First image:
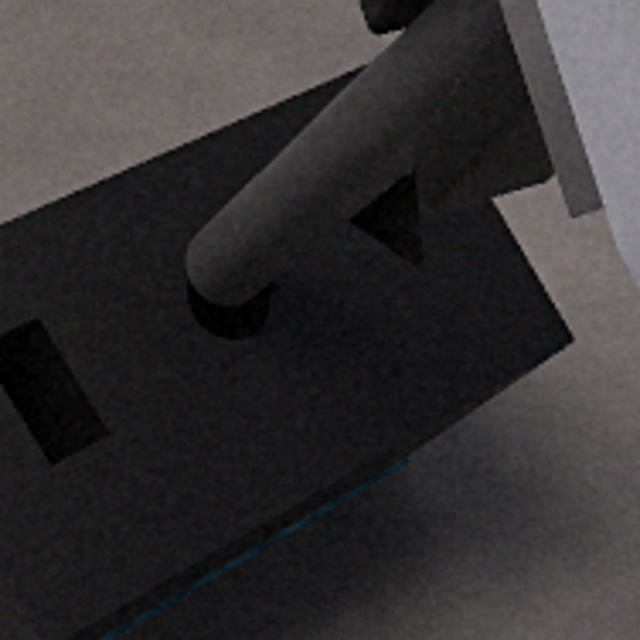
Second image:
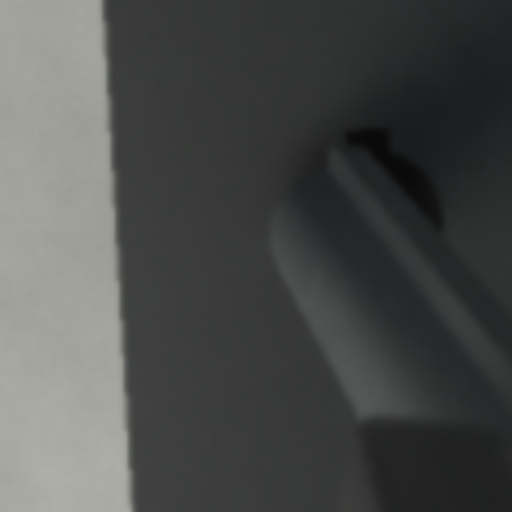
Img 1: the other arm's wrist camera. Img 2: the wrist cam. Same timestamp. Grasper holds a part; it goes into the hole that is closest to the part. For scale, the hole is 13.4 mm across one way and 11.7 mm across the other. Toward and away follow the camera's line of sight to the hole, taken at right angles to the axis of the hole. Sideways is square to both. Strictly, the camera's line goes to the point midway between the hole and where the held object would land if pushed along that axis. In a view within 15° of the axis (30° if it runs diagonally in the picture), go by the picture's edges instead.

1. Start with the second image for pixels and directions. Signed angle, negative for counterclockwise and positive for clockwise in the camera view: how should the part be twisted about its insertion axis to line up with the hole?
-12°

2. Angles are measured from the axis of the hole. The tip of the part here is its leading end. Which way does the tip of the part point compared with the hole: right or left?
Left

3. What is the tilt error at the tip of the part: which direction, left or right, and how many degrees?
Left, 5°

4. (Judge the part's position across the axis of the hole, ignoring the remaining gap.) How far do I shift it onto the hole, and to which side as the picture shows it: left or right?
3 mm to the right

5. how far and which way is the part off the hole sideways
3 mm left
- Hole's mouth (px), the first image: (228, 299)
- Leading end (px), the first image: (223, 266)
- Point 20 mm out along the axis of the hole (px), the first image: (280, 235)
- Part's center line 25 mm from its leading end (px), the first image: (300, 198)
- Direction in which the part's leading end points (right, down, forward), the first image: [-0.43, 0.08, 0.90]
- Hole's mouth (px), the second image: (372, 220)
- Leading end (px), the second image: (335, 233)
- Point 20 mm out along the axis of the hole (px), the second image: (408, 302)
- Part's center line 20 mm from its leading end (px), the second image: (393, 318)
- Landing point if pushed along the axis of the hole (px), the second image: (331, 221)
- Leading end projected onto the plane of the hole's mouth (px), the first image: (216, 276)
